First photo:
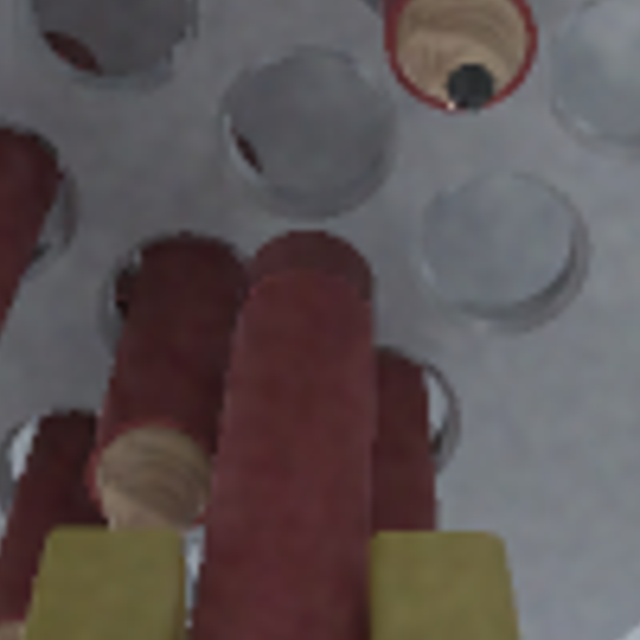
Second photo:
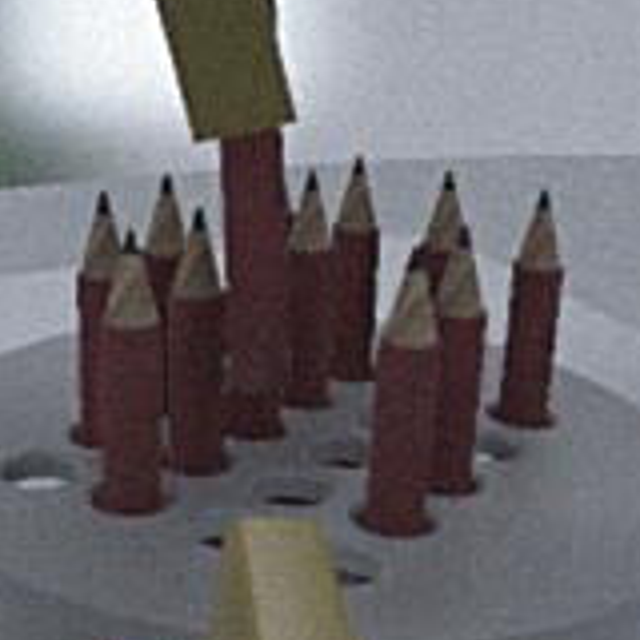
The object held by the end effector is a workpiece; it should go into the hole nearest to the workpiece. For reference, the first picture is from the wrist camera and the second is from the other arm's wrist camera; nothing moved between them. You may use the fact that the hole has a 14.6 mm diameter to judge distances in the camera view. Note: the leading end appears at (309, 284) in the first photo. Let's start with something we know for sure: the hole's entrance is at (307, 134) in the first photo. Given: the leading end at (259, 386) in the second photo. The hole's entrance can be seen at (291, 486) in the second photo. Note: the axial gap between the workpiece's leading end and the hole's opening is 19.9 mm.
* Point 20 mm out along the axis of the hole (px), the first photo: (303, 207)
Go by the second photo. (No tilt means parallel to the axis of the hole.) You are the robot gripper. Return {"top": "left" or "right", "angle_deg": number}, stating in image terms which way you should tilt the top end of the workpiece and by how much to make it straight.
{"top": "right", "angle_deg": 3}
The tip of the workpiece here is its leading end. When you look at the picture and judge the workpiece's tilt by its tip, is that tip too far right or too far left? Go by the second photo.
The tip is too far right.
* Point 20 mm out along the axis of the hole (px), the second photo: (297, 385)
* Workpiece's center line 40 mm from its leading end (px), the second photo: (251, 166)
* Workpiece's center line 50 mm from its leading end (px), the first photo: (279, 633)
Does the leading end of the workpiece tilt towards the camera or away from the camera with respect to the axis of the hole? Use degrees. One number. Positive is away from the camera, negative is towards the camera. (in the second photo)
-1
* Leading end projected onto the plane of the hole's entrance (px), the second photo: (255, 486)
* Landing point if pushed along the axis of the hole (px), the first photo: (312, 204)
